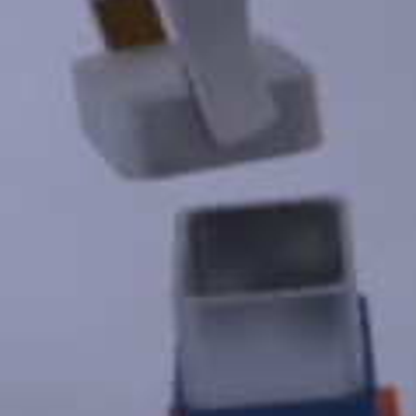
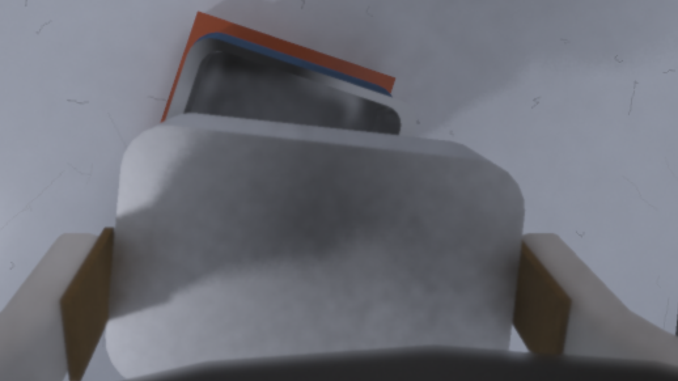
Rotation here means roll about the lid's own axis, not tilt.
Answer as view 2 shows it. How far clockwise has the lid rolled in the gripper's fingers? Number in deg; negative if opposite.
5.7
